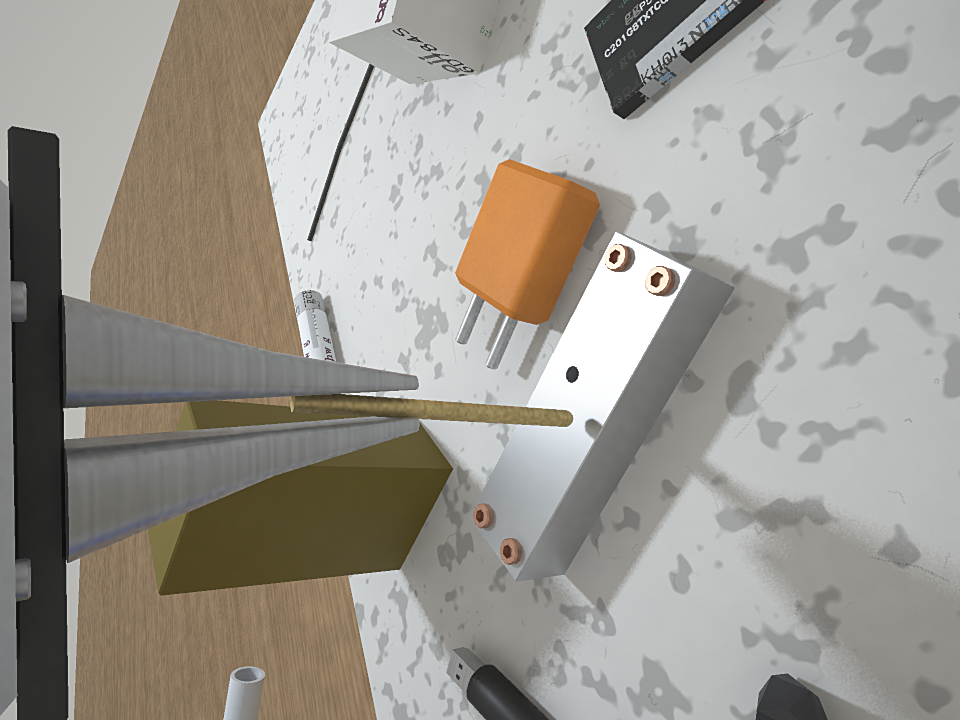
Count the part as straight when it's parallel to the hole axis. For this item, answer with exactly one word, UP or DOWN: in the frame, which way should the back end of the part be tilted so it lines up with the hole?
UP

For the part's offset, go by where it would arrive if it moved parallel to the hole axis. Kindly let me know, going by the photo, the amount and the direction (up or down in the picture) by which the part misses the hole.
Down, 11 mm

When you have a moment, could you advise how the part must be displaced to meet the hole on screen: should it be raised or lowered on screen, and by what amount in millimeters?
Raised, 11 mm

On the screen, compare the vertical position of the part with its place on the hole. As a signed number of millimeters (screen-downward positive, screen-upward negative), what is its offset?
+11 mm

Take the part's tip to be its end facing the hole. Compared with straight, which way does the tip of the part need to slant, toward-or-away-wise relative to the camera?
Away from the camera

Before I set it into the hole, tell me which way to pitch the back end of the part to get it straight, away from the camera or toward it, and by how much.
Toward the camera by 13.2°

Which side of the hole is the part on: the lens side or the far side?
the lens side

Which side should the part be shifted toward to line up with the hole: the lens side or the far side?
the far side

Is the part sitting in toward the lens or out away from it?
in
